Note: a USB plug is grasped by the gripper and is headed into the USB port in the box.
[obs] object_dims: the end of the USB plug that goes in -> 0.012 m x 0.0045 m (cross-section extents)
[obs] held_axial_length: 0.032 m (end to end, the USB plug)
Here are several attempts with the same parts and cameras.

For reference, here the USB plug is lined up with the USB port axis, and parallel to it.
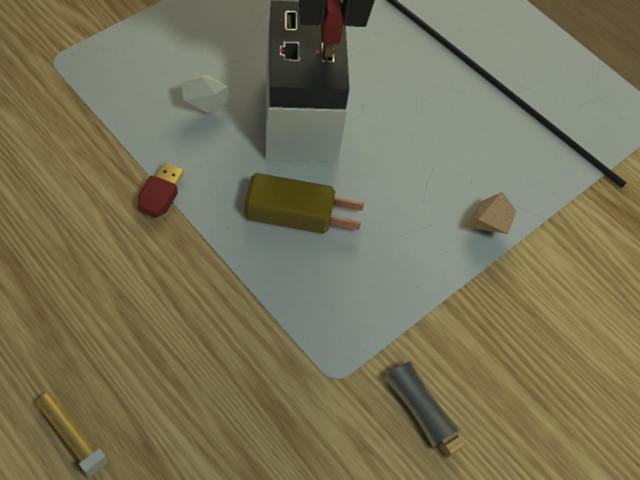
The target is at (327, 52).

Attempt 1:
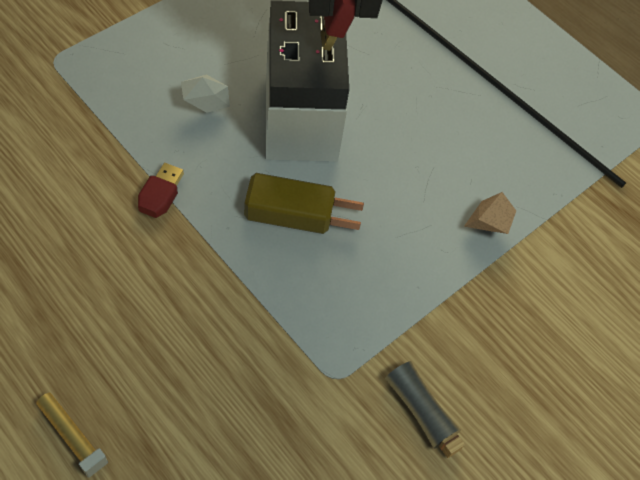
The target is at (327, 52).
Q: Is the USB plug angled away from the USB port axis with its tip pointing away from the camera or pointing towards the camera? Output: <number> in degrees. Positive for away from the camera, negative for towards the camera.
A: -4

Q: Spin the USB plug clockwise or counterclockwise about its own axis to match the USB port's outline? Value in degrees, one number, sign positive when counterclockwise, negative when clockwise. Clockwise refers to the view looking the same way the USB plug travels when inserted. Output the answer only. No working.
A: -4
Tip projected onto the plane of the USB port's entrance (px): (323, 54)

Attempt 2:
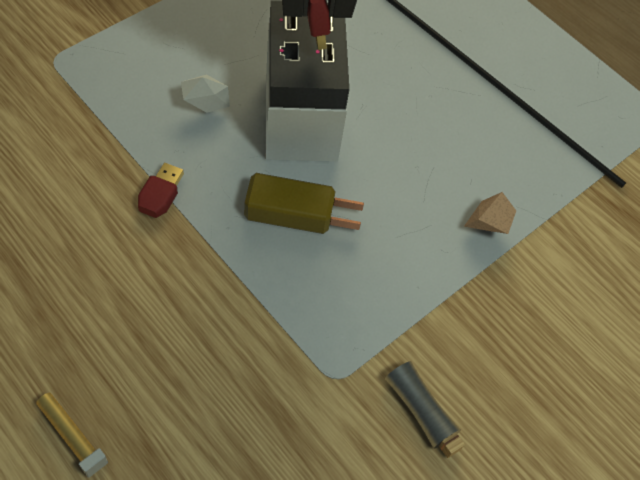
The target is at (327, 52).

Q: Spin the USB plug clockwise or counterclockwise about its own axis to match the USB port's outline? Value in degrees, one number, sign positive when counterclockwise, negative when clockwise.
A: -7
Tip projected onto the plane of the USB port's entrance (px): (318, 57)

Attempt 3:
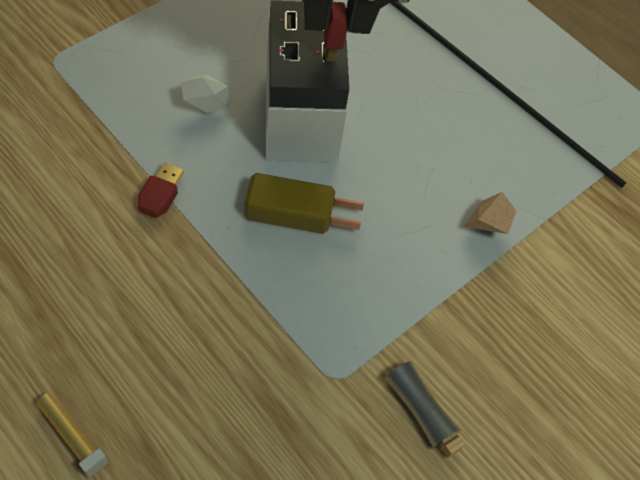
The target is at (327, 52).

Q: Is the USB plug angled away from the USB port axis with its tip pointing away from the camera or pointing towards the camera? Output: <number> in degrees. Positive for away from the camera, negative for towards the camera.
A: 2

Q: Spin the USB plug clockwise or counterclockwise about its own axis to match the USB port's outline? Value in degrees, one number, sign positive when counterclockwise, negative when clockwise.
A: 0
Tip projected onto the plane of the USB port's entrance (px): (330, 53)

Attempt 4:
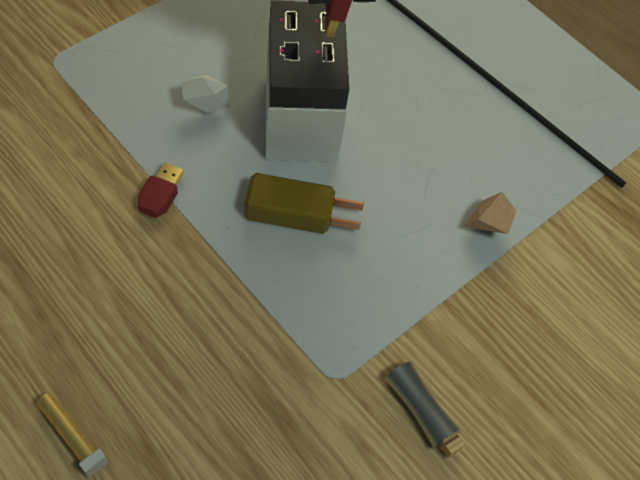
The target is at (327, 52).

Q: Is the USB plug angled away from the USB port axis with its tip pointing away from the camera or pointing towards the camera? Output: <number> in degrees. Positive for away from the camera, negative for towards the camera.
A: -8

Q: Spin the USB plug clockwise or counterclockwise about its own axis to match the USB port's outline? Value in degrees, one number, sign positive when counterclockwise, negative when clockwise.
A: 0
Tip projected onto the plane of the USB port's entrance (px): (326, 45)

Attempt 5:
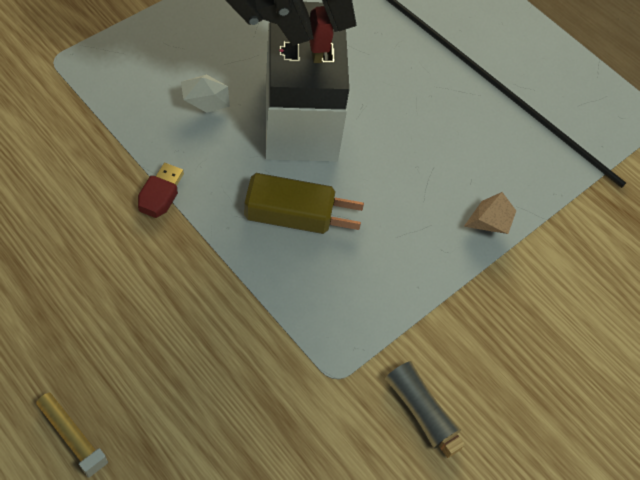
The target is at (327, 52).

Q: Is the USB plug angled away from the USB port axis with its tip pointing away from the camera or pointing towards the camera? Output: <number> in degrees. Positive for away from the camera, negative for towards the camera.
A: 7

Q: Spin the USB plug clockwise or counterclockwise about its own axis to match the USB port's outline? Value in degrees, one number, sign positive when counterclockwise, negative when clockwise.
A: -7
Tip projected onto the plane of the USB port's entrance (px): (316, 54)

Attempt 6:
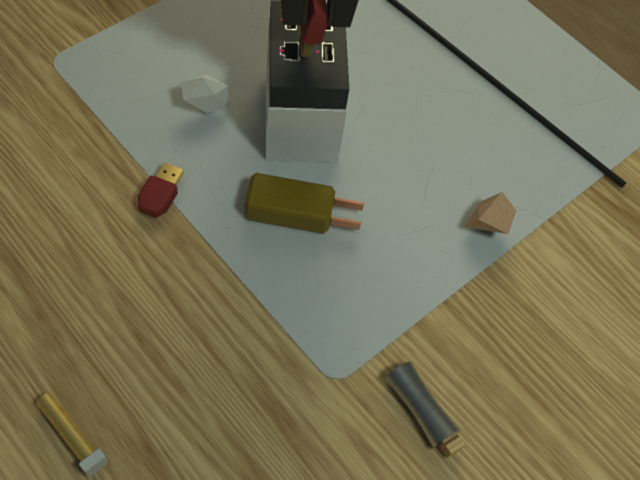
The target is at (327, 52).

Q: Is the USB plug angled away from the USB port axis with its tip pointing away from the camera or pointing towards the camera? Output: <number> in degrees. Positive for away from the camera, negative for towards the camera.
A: -2

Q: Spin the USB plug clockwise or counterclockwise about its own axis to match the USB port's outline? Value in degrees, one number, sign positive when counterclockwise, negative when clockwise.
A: -5
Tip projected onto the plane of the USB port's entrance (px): (303, 51)

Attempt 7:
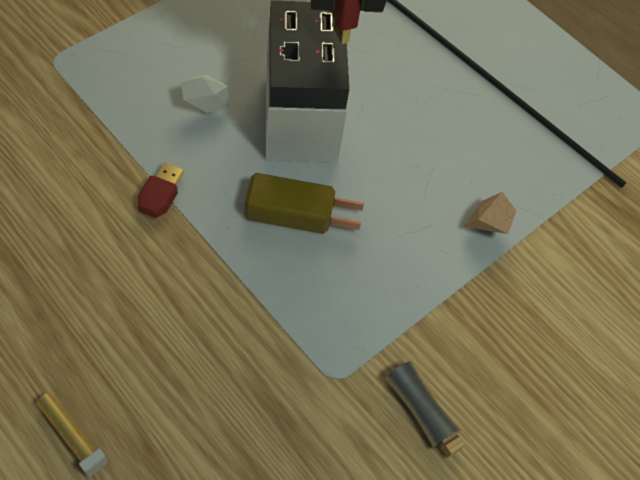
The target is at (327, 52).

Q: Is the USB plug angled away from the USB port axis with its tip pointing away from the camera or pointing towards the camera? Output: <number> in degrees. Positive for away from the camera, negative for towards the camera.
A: 0

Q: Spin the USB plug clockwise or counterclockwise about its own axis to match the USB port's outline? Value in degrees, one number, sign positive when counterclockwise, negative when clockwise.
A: -19
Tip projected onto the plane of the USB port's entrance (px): (338, 52)
